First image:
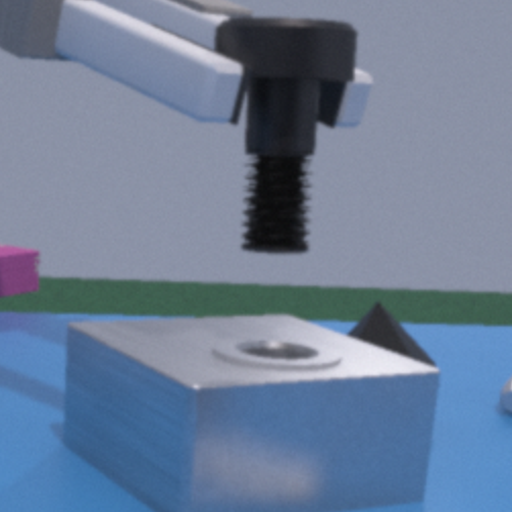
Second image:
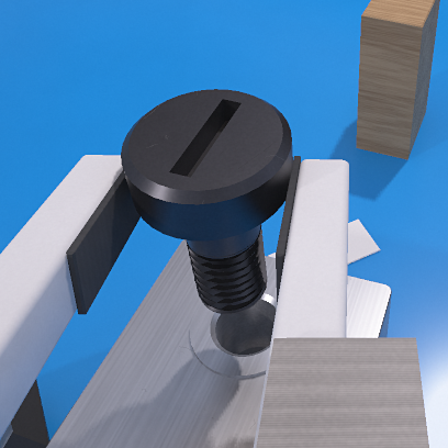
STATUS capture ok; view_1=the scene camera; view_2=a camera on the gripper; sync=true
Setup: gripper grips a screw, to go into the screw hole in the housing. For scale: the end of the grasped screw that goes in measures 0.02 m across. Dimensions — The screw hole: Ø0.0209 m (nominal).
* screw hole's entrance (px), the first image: [277, 350]
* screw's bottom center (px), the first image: [274, 250]
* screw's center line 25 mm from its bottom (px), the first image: [279, 158]
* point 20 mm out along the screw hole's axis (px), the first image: [283, 279]
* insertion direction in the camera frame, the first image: [-0.06, 0.95, 0.30]
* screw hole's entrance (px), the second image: [247, 322]
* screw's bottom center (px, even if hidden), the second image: [233, 285]
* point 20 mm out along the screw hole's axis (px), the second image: [242, 285]
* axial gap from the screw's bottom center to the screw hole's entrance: 27.2 mm
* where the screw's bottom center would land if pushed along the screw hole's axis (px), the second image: [241, 337]
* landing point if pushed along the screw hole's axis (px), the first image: [266, 345]
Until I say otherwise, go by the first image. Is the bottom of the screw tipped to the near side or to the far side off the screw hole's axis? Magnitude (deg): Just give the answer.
1 degree to the near side
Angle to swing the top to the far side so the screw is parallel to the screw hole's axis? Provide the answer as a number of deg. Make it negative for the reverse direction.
-1
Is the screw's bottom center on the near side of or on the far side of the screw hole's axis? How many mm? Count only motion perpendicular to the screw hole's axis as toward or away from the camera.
4.6 mm to the far side
